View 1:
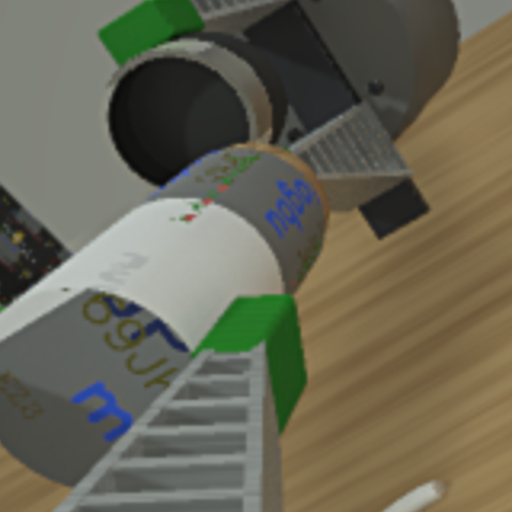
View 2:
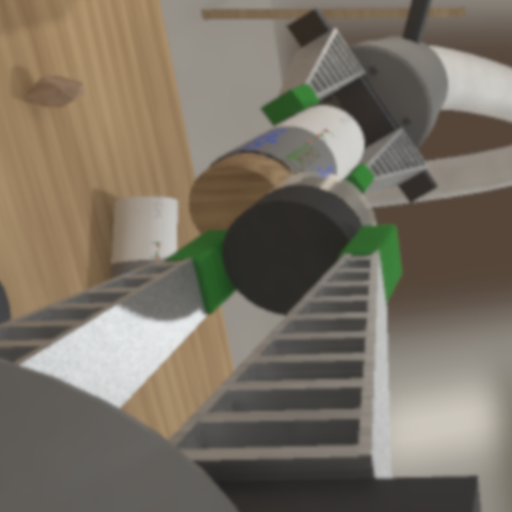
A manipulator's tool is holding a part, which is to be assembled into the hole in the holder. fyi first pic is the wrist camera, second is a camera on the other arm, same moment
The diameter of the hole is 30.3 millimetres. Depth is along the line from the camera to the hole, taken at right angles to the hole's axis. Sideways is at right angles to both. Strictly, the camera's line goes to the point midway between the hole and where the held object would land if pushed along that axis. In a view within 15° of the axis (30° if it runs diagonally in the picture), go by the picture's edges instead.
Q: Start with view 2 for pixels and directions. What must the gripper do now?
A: Move the part 19.2 mm down in the image and 14.8 mm towards the camera. Then slide it straight in.
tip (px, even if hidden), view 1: (262, 206)
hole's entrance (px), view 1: (179, 126)
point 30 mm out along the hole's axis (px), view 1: (118, 165)
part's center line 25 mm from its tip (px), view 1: (225, 247)
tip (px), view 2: (238, 210)
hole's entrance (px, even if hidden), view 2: (319, 224)
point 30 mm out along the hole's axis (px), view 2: (348, 190)
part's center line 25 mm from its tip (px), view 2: (272, 183)
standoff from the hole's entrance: 1.1 mm
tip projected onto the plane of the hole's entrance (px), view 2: (236, 212)
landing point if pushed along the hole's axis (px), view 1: (264, 204)

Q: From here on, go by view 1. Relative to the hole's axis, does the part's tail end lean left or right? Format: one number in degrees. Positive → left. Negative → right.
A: 0
